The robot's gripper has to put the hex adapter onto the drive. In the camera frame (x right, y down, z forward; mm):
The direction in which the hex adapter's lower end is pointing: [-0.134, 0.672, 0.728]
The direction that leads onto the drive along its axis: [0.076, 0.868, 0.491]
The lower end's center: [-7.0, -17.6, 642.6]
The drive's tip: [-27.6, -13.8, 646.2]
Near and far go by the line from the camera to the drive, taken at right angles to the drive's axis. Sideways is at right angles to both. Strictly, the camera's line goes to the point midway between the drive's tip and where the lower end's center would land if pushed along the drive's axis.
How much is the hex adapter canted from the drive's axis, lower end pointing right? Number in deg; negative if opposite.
-10.6
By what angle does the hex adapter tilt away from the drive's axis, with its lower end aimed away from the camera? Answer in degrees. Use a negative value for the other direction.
+18.8
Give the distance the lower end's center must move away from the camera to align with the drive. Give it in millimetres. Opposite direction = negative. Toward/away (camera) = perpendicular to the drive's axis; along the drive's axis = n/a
+2.8
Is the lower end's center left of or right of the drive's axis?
Right
